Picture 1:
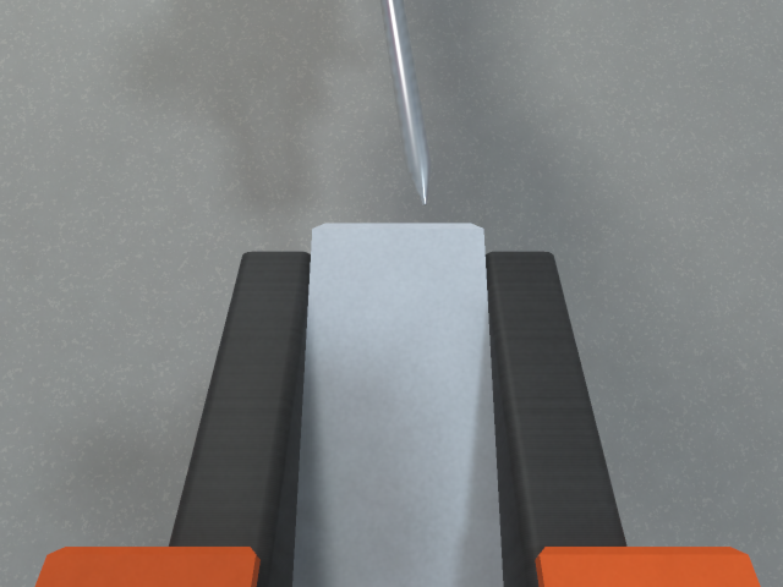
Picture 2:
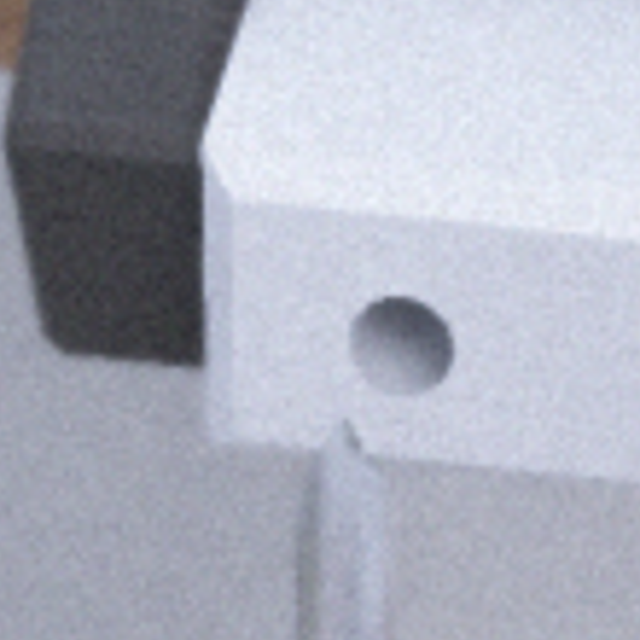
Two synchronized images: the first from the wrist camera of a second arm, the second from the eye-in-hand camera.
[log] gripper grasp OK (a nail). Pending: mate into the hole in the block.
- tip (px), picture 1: [424, 205]
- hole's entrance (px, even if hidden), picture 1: [412, 241]
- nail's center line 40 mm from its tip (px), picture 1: [397, 32]
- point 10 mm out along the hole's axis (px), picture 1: [412, 191]
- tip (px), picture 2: [342, 424]
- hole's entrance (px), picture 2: [400, 347]
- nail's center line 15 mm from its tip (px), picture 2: [342, 593]
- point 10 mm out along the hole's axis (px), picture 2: [379, 449]
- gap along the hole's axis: 7.3 mm
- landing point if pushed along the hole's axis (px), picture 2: [359, 350]
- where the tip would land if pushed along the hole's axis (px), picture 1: [425, 241]
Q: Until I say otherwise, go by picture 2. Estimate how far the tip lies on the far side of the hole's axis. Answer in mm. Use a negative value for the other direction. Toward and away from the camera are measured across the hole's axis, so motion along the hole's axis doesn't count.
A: 0.8
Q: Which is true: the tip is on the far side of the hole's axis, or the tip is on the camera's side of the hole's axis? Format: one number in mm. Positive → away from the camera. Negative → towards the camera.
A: 0.8
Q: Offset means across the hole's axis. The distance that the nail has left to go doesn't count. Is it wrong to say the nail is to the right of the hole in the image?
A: Yes
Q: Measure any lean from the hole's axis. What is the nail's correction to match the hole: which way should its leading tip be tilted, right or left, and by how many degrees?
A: Right, 7 degrees
